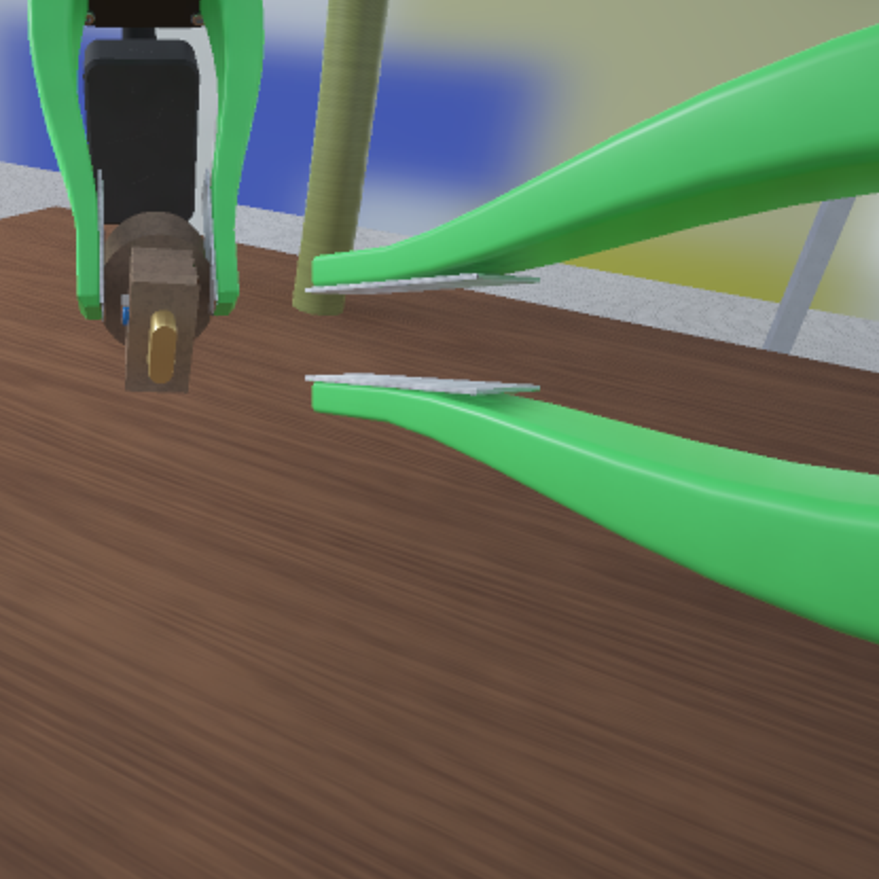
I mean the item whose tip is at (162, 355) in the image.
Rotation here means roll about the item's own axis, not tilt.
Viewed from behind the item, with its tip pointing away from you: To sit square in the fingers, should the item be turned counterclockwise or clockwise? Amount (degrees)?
5° clockwise
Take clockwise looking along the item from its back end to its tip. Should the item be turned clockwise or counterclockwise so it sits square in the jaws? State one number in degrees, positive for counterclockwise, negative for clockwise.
-5
